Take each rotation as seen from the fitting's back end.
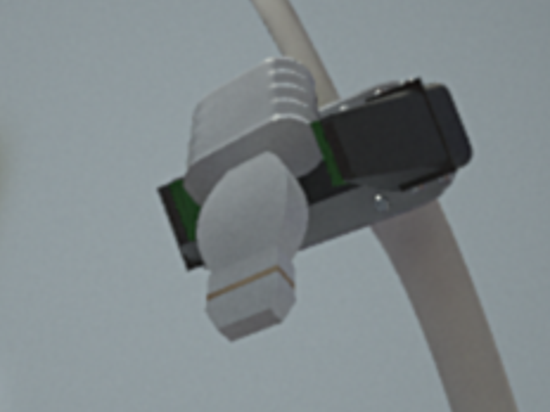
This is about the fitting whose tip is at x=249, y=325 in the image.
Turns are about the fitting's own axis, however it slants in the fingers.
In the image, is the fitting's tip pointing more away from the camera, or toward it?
Toward
